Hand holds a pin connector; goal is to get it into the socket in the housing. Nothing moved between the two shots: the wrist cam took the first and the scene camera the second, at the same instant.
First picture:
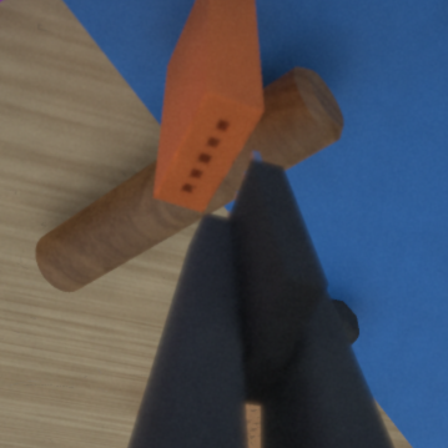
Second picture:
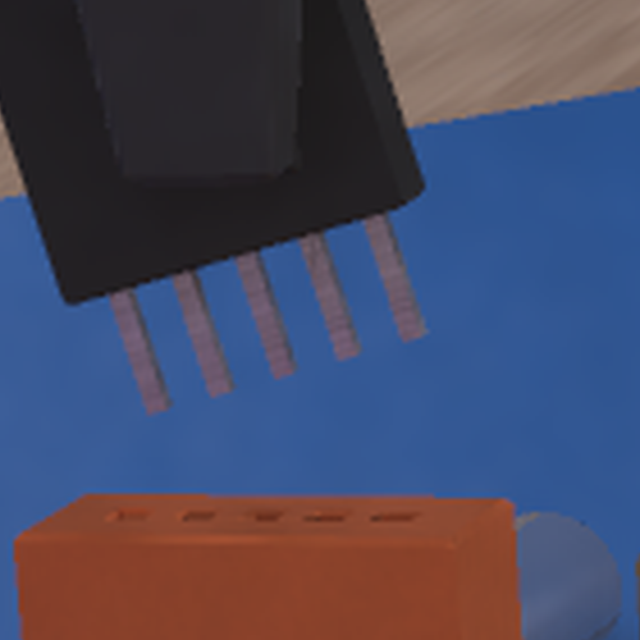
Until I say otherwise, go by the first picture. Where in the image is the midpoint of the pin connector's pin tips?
[238, 194]
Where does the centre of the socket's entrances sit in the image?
[204, 159]
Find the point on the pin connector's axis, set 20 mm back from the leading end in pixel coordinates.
[257, 275]
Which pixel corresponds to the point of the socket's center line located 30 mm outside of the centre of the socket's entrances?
[200, 320]
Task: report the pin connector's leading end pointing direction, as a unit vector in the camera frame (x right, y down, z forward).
[-0.06, -0.54, 0.84]
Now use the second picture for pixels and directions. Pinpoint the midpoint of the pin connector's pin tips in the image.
[286, 374]
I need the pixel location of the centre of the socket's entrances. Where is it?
[262, 514]
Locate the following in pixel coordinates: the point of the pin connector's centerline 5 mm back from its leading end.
[255, 279]
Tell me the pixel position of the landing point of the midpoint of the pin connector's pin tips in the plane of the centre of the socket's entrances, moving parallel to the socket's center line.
[295, 489]
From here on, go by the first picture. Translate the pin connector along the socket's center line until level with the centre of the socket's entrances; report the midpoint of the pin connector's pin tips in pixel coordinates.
[237, 168]
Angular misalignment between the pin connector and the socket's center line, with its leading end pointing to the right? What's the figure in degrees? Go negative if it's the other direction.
-5
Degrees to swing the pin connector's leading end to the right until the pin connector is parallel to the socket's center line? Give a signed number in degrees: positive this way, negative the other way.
5
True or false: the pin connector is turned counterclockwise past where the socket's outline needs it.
True
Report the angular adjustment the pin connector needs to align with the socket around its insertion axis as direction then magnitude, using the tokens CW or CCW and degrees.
CW 5
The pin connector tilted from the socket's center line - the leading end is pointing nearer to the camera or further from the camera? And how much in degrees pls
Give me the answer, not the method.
14° further
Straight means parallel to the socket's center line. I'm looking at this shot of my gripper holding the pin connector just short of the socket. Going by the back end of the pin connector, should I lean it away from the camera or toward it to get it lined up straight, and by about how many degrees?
Away from the camera, 14°
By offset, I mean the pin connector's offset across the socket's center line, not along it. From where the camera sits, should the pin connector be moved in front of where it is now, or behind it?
in front
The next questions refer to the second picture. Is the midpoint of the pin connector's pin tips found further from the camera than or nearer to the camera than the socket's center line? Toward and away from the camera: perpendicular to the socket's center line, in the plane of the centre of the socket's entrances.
Further
